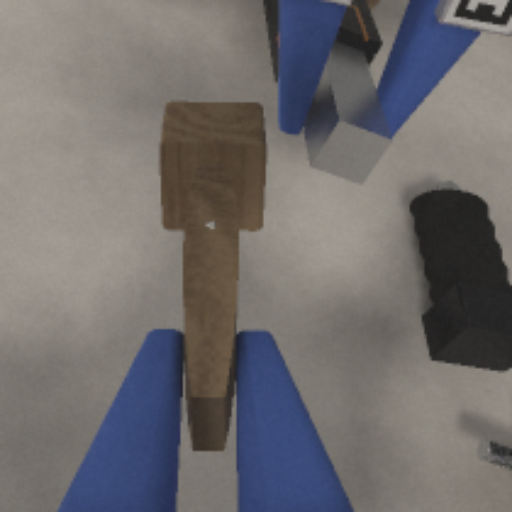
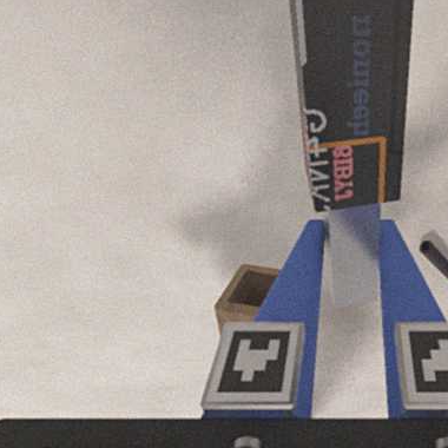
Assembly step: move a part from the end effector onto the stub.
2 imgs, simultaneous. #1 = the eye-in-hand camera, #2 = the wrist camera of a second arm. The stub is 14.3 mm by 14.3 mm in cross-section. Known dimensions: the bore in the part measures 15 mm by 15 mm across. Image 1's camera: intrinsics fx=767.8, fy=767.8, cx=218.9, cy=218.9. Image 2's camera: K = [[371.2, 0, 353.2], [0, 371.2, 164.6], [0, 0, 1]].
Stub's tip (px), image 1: (351, 153)
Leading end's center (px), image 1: (213, 144)
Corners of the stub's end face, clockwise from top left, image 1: (339, 120), (393, 140), (361, 185), (310, 166)
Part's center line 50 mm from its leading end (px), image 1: (211, 286)
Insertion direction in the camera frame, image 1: [-0.02, -0.65, 0.76]
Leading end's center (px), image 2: (257, 288)
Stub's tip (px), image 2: (351, 286)
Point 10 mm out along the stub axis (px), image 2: (352, 305)
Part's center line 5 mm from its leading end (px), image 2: (258, 299)
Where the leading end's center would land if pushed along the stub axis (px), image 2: (256, 283)
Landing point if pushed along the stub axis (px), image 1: (213, 138)
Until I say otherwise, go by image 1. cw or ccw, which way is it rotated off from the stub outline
ccw
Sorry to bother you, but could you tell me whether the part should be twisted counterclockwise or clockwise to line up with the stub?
Clockwise
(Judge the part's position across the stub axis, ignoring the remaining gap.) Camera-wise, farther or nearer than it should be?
Nearer
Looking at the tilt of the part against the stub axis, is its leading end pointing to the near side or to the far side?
Far side
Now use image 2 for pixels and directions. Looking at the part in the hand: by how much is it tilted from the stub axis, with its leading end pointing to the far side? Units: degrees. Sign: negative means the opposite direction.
4
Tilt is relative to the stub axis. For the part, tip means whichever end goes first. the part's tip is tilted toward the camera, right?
no
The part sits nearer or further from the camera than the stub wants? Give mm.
Further, 8.5 mm.
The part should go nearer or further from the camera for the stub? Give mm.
Nearer, 8.5 mm.
